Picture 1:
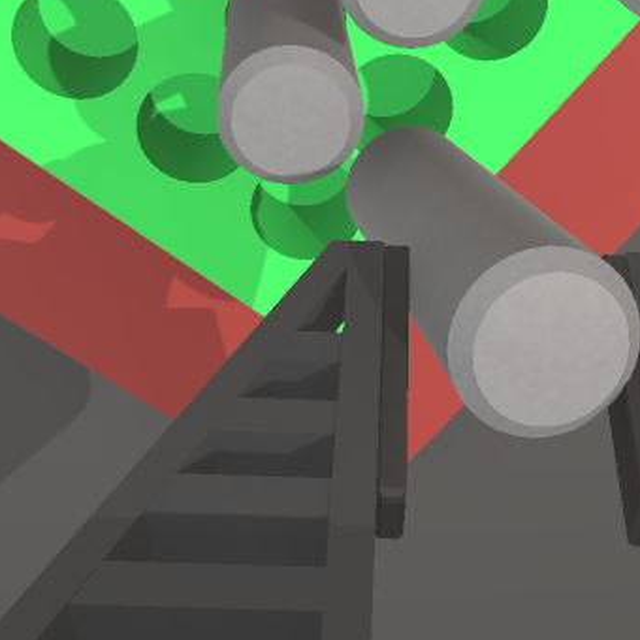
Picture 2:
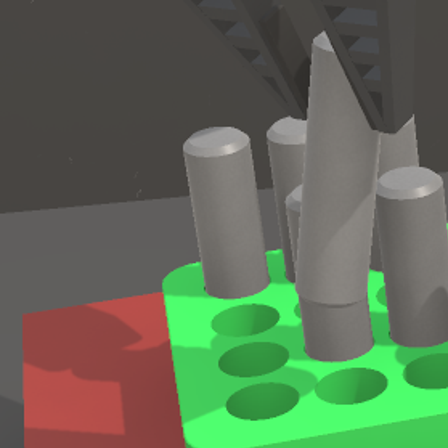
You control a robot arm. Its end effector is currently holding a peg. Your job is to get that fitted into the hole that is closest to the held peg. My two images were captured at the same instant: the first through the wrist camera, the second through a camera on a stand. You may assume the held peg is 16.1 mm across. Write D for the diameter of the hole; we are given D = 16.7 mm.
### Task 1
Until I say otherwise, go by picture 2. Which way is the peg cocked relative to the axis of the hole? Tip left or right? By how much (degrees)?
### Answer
11° left
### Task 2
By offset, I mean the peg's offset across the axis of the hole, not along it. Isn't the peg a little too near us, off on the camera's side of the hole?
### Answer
Yes
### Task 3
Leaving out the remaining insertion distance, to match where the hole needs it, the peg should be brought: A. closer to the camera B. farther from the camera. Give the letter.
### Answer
B
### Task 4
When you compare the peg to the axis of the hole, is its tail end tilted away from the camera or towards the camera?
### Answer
away
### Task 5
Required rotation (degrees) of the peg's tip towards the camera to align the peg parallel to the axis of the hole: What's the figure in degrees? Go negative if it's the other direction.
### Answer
-4
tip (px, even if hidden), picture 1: (406, 186)
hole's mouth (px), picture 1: (396, 109)
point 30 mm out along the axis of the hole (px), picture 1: (420, 191)
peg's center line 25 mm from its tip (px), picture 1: (450, 236)
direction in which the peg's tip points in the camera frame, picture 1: [-0.21, -0.23, 0.95]
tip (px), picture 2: (330, 297)
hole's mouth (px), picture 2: (351, 385)
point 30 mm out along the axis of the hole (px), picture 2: (336, 269)
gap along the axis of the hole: 23.7 mm
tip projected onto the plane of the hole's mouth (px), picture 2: (342, 388)
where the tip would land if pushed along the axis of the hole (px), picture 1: (389, 122)
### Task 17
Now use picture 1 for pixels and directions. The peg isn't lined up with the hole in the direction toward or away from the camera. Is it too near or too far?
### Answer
Too far
